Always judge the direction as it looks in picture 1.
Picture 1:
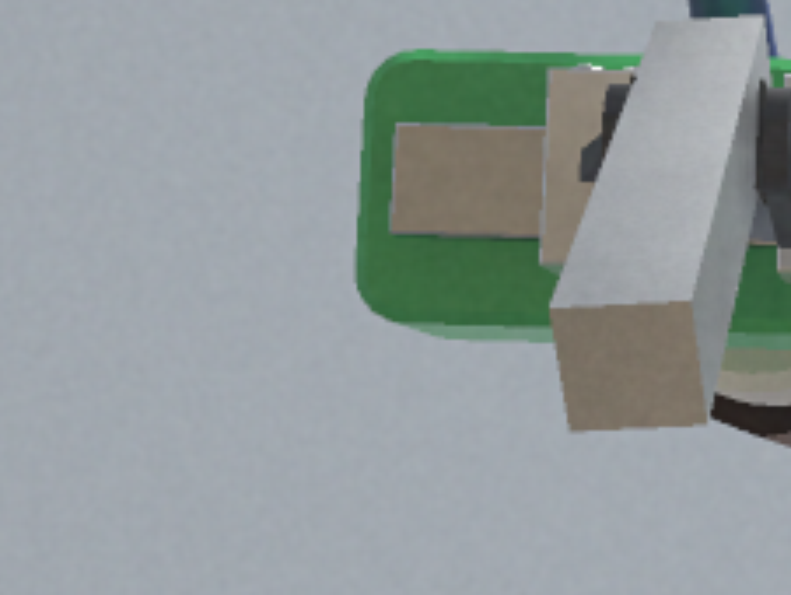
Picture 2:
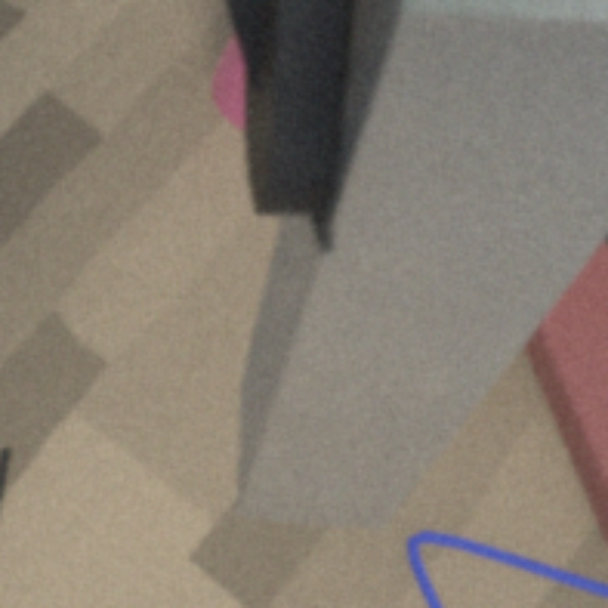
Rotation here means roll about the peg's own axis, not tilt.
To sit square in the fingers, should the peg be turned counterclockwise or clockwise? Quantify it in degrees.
Clockwise, 5°
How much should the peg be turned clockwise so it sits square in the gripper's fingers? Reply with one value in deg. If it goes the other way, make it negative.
5
